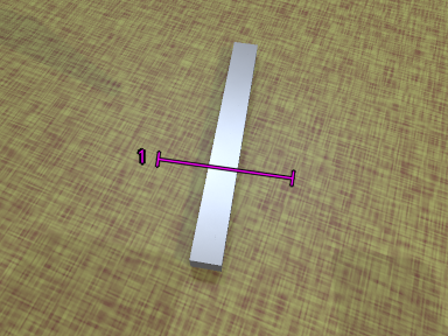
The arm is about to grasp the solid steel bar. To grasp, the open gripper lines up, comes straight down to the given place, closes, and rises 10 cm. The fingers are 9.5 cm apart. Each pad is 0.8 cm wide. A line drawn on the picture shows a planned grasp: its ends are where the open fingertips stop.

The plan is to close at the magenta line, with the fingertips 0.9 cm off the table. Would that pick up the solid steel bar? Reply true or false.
true
